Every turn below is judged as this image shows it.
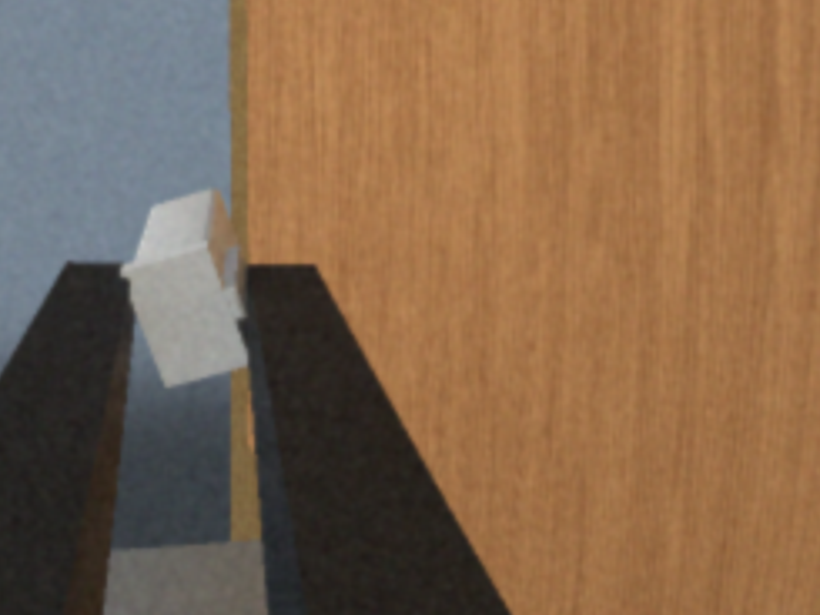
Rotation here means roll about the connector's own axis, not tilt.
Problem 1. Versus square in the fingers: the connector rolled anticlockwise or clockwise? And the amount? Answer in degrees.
anticlockwise, 20 deg
